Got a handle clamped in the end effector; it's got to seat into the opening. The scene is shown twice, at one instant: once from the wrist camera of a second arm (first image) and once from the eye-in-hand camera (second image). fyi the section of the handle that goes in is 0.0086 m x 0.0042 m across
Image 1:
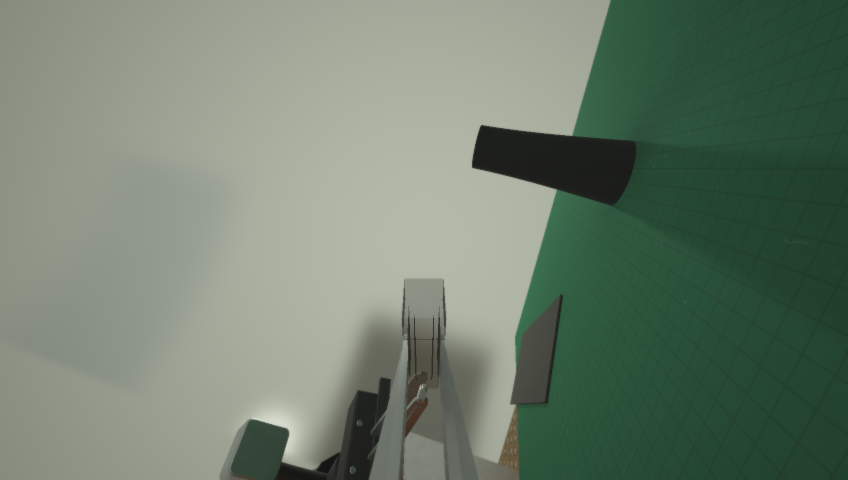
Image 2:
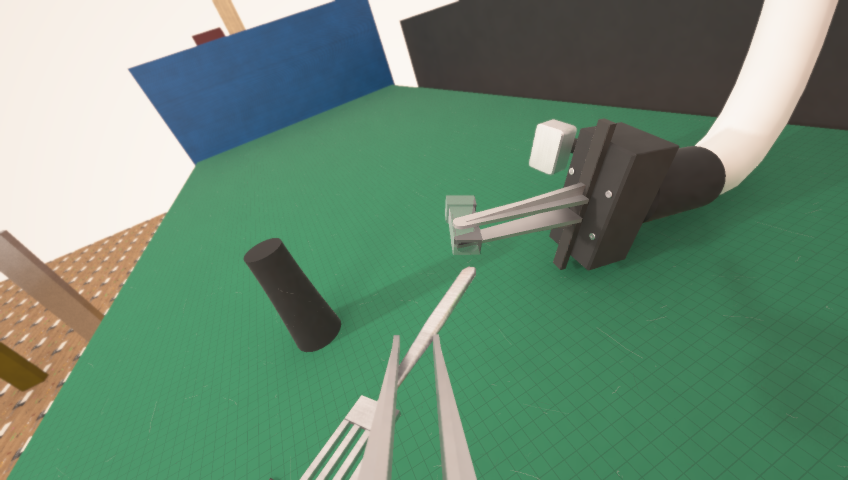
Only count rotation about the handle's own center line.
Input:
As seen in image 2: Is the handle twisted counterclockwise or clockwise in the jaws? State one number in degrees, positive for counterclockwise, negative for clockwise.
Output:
17
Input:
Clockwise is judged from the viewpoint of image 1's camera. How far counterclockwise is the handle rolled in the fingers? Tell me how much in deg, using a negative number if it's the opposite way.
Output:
-17
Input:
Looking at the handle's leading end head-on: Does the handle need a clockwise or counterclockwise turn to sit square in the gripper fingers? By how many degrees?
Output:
17 degrees counterclockwise
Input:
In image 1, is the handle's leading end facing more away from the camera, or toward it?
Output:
Toward
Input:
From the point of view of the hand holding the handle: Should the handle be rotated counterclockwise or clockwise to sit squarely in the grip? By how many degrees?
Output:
17 degrees clockwise
